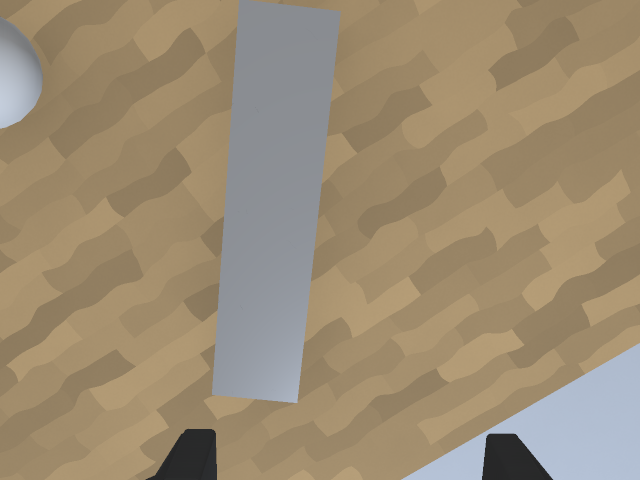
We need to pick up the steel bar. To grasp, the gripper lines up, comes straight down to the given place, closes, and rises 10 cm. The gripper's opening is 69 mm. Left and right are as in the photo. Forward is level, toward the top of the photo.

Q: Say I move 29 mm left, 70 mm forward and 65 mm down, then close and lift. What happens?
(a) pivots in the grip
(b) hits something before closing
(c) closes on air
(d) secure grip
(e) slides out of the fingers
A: d
